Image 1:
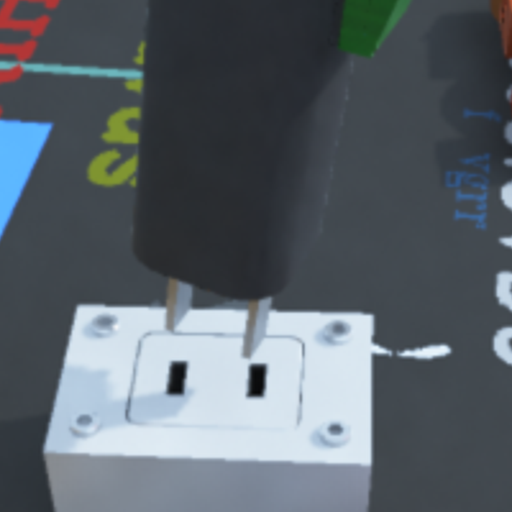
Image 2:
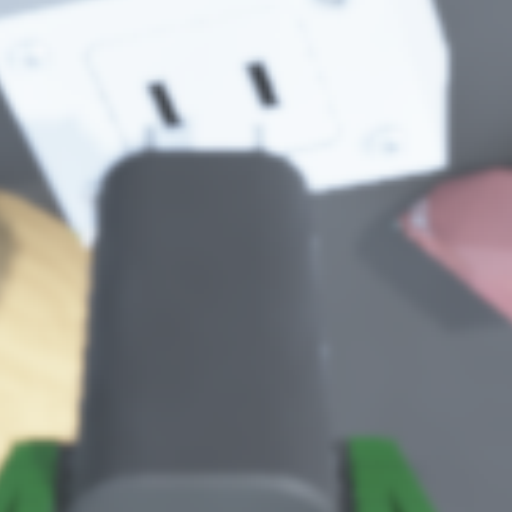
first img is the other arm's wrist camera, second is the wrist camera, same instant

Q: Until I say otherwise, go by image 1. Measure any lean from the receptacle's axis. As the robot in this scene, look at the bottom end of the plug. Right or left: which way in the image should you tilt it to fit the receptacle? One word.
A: right
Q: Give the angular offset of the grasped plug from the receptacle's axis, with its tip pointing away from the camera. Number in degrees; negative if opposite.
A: -0.9
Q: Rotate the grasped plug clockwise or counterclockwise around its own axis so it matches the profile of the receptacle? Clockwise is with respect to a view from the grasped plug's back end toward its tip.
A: Counterclockwise
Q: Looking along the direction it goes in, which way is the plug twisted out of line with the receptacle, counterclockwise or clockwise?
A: It's twisted 18.6° clockwise out of line.
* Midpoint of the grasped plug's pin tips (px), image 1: (214, 334)
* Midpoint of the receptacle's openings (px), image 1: (216, 379)
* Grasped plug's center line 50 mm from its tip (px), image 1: (254, 27)
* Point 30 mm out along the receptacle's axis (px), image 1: (209, 224)
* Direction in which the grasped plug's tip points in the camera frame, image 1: [-0.11, 0.68, 0.73]
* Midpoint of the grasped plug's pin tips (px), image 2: (203, 144)
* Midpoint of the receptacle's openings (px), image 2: (212, 95)
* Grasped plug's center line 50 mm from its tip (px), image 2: (203, 455)
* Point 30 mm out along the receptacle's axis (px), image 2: (182, 264)
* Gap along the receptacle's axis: 9 mm
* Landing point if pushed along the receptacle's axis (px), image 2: (212, 95)
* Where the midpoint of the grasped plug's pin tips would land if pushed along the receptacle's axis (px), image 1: (216, 379)
